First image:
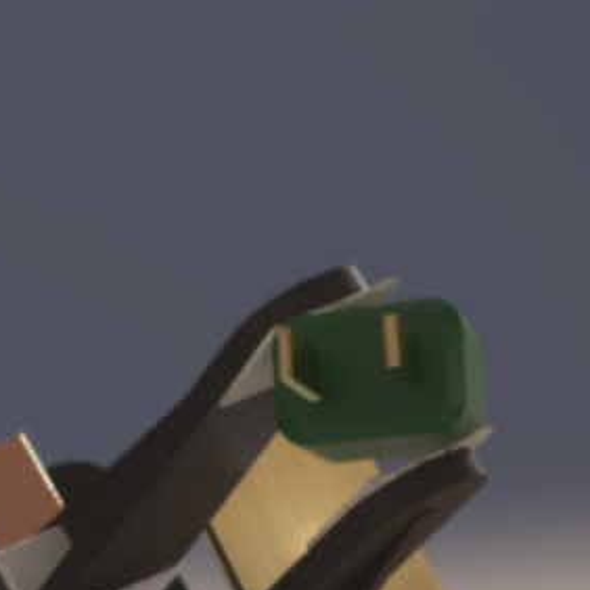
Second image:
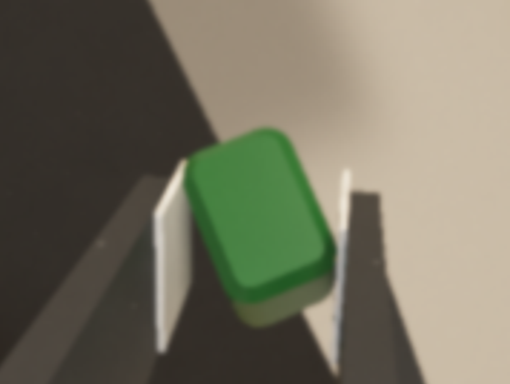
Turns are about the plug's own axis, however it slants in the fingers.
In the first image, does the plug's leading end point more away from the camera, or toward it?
Toward
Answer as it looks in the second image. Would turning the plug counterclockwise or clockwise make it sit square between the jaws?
Clockwise
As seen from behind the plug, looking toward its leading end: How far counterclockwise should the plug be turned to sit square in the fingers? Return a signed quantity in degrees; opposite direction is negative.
-27
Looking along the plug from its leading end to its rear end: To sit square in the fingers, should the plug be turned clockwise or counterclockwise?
Counterclockwise
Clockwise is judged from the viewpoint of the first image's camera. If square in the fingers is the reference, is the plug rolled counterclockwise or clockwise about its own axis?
Clockwise
